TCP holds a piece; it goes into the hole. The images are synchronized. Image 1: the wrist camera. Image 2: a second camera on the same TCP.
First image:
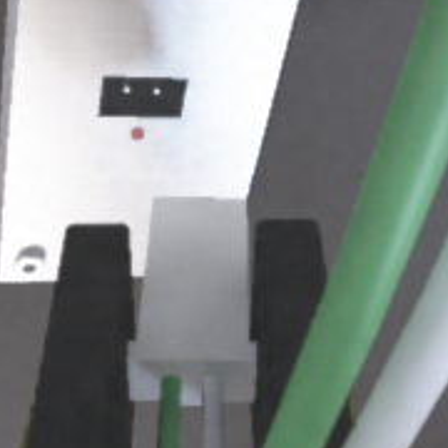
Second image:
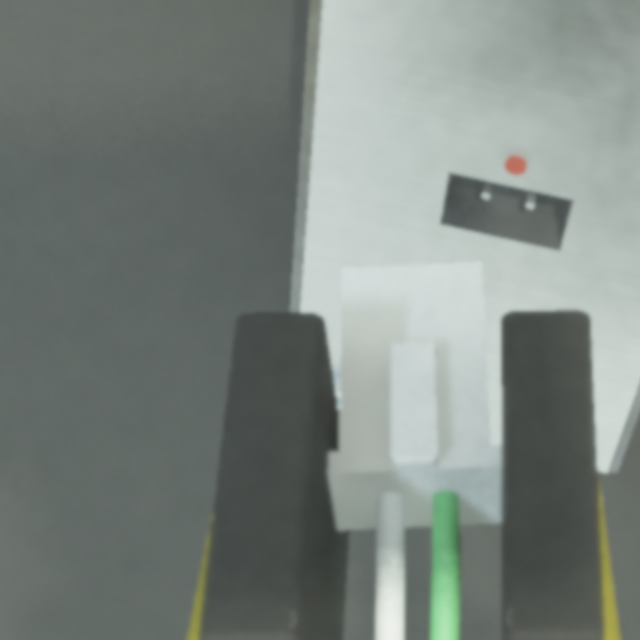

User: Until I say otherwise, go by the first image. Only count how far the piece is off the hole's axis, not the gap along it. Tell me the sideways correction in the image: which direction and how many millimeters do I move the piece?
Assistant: Left, 4 mm
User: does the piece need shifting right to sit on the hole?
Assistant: no
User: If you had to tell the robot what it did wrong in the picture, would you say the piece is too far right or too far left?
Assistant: I'd say it's too far right.
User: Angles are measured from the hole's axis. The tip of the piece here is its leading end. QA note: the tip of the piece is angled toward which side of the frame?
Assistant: Right
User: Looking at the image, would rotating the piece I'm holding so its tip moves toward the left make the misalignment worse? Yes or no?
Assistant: No
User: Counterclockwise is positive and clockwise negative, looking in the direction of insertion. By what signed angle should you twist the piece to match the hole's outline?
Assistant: -9.6°
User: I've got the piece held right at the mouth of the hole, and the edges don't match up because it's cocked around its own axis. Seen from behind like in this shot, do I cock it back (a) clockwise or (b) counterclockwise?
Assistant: a
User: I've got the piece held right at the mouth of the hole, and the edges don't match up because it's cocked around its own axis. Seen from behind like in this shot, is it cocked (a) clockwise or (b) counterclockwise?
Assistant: b
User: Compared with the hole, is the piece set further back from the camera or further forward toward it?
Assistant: Further back
